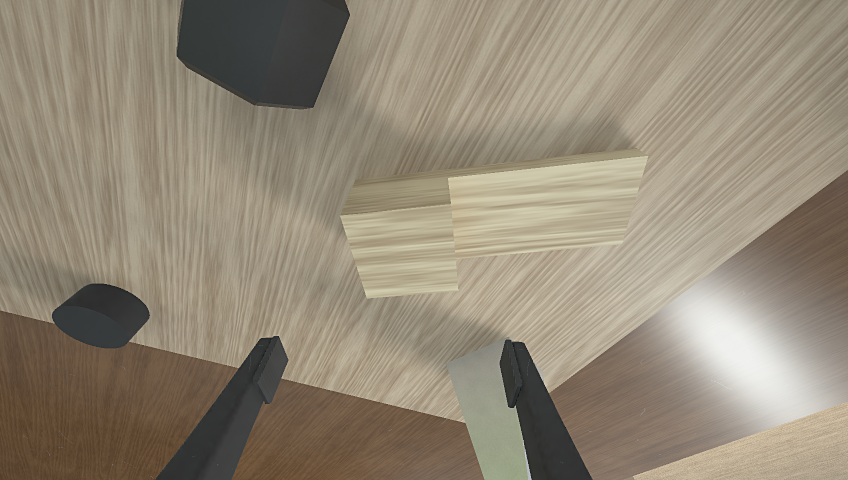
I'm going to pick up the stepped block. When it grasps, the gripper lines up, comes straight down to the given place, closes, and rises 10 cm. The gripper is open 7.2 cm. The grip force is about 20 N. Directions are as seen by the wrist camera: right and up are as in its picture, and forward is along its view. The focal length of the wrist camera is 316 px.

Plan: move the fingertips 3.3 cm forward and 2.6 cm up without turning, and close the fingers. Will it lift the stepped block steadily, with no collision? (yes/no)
no

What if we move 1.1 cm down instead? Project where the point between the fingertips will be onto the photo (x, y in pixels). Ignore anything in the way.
[393, 382]

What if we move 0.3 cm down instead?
[393, 357]

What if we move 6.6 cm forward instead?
[405, 307]

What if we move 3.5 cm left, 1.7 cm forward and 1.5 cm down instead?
[305, 372]

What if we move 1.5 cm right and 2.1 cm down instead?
[439, 413]

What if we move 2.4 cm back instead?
[383, 382]

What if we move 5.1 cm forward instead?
[403, 313]
